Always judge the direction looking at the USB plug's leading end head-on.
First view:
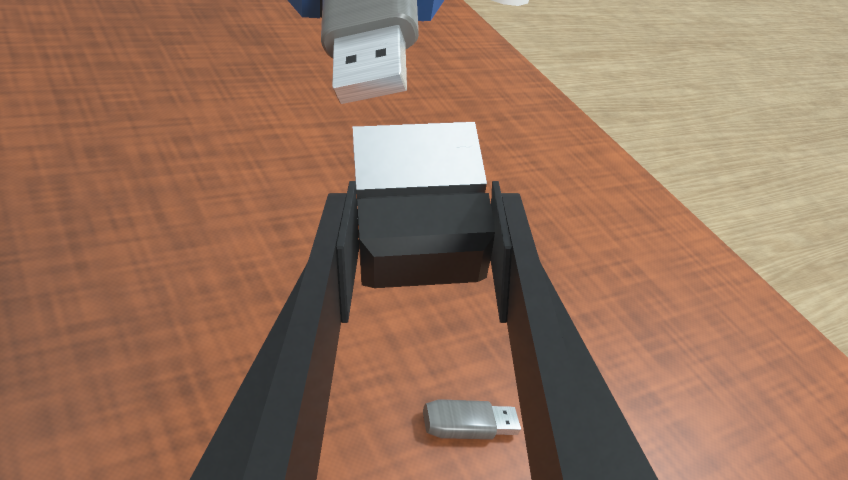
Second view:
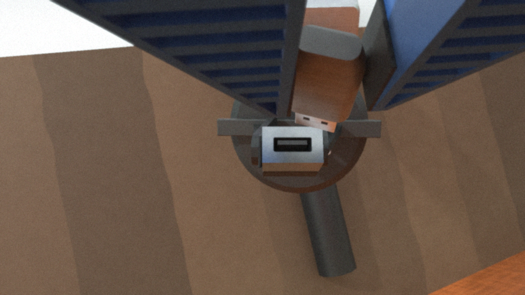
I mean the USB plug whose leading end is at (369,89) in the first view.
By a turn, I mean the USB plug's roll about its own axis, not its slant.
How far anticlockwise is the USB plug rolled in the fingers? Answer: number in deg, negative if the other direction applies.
20.7
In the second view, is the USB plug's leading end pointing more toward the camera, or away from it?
Away
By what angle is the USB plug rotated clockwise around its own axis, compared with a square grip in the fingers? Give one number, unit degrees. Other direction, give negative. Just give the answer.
-20.7
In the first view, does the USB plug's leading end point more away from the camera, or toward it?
Toward
